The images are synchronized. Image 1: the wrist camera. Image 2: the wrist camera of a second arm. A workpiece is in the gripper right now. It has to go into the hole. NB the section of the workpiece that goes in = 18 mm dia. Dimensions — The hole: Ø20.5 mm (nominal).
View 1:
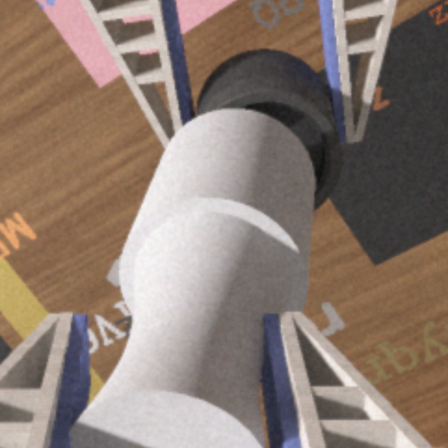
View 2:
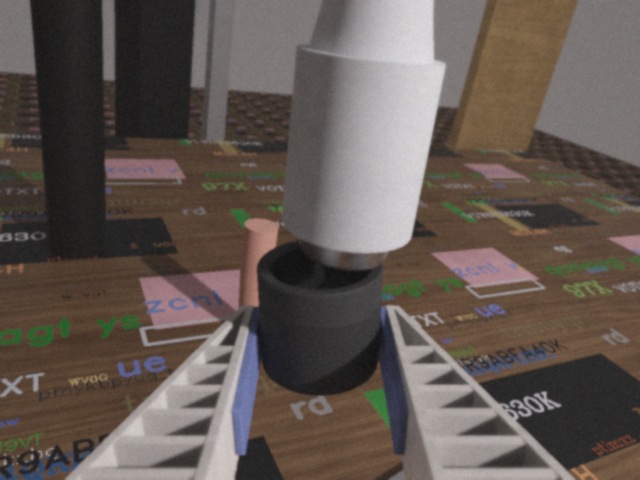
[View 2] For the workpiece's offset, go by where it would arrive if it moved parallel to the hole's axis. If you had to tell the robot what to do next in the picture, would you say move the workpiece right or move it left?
I'd say move it left.
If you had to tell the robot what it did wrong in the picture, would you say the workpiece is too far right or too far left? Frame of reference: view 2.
I'd say it's too far right.
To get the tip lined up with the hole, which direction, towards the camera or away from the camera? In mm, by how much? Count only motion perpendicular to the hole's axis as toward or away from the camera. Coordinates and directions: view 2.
Away, 1.1 mm
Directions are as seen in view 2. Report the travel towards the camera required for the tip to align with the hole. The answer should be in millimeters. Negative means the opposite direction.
-1.1
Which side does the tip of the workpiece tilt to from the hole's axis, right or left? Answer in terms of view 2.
Left
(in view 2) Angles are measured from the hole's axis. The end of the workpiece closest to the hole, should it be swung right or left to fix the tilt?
It should be swung right.
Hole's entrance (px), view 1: (267,161)
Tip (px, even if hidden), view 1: (240,167)
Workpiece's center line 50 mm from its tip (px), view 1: (200,332)
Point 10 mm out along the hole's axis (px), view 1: (269,185)
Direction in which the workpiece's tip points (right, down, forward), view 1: [0.14, -0.44, 0.89]
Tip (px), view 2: (342,250)
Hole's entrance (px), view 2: (319,263)
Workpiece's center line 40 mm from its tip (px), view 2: (372,43)
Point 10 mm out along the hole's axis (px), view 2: (319,219)
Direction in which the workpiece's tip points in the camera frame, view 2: [-0.11, 0.91, 0.41]
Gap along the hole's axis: 3.5 mm
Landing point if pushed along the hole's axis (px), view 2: (342,266)
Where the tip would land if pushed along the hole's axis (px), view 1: (239,158)
